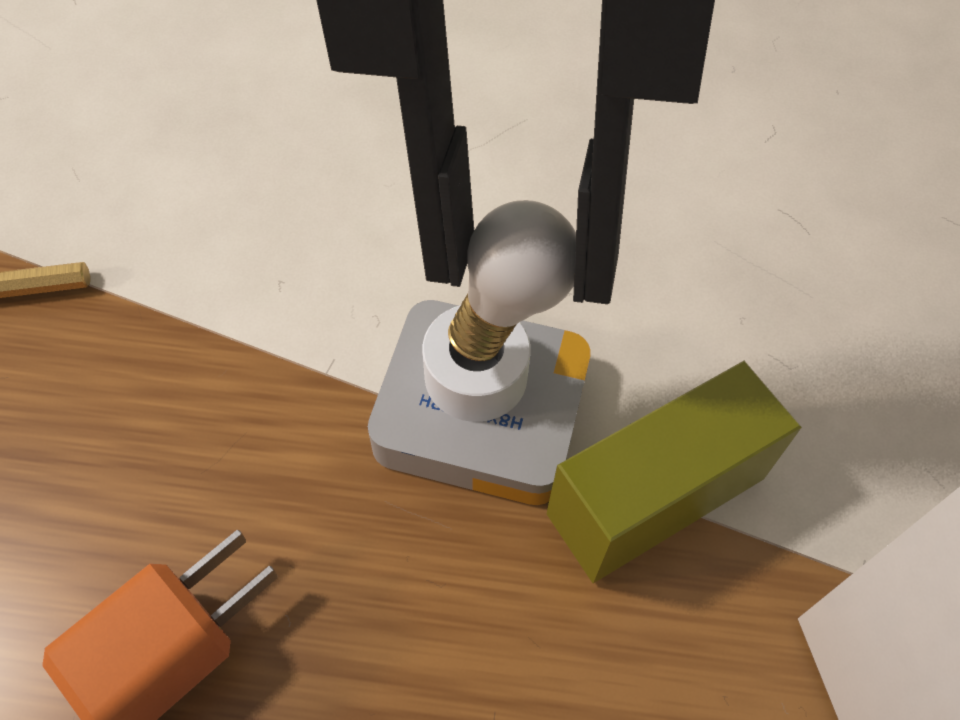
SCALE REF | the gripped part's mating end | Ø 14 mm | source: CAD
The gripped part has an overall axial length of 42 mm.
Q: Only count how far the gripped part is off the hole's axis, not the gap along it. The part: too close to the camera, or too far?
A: Too close
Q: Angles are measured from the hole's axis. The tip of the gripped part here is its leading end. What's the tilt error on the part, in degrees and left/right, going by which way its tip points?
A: 22° left
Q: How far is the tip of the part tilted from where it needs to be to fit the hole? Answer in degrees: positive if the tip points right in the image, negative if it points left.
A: -22°
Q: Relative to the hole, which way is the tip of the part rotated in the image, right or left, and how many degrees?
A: Left, 22 degrees
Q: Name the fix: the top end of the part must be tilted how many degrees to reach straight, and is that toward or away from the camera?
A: 10 degrees toward the camera
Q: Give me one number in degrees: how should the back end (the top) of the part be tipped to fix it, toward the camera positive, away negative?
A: +10°
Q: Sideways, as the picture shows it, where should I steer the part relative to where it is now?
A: Further right
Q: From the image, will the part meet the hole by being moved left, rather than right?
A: No
